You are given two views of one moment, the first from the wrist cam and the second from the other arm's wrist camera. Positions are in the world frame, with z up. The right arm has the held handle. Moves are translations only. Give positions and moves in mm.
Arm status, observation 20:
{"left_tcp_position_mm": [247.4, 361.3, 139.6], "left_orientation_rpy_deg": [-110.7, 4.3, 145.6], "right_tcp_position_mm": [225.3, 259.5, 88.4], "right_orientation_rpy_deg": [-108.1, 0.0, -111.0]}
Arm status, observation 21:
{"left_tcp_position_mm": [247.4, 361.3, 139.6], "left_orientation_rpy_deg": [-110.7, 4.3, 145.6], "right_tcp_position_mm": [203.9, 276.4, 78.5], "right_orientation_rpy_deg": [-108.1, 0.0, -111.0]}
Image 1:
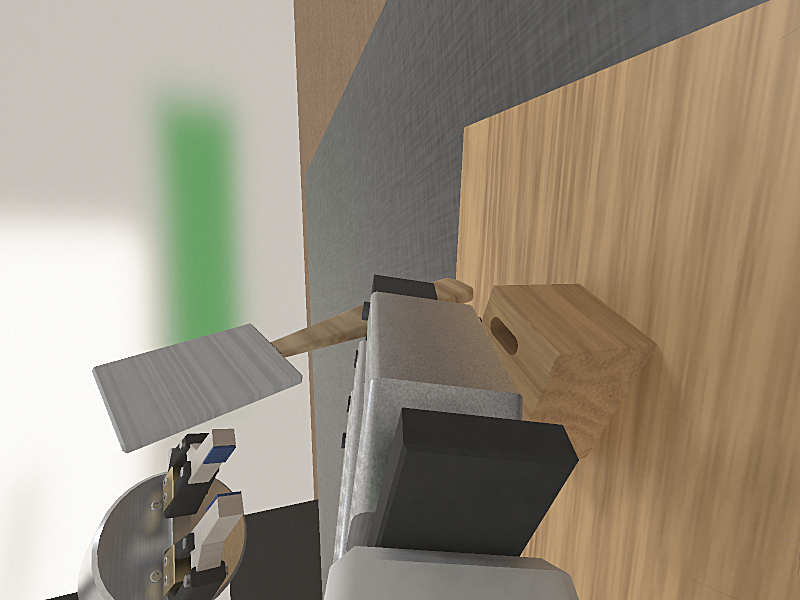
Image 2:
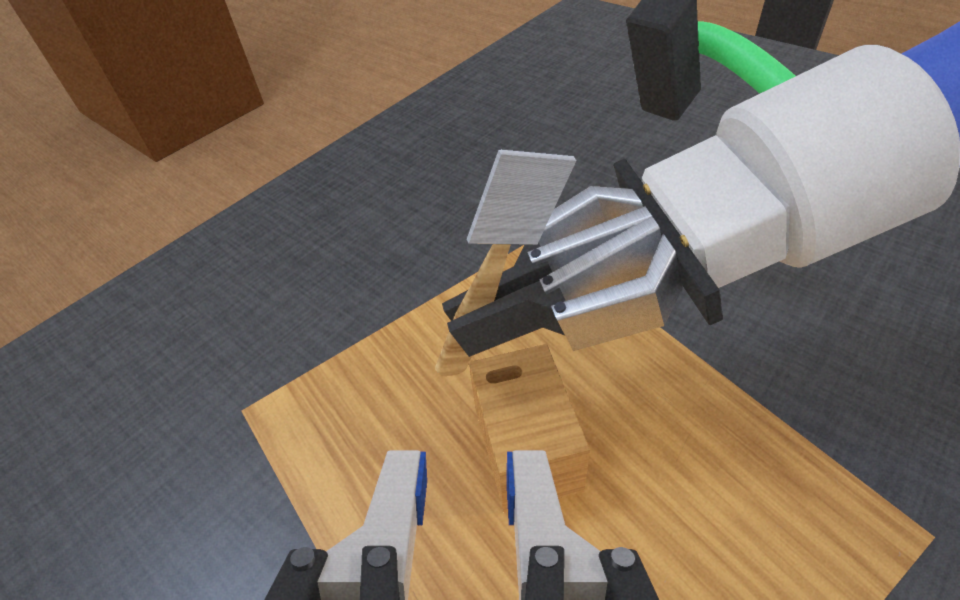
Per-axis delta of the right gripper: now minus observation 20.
[-21.4, 16.9, -9.9]

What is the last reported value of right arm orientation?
[-108.1, 0.0, -111.0]

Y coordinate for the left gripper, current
361.3 mm

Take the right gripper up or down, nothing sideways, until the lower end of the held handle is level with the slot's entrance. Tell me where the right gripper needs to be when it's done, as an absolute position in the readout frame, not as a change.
[203.9, 276.4, 73.9]
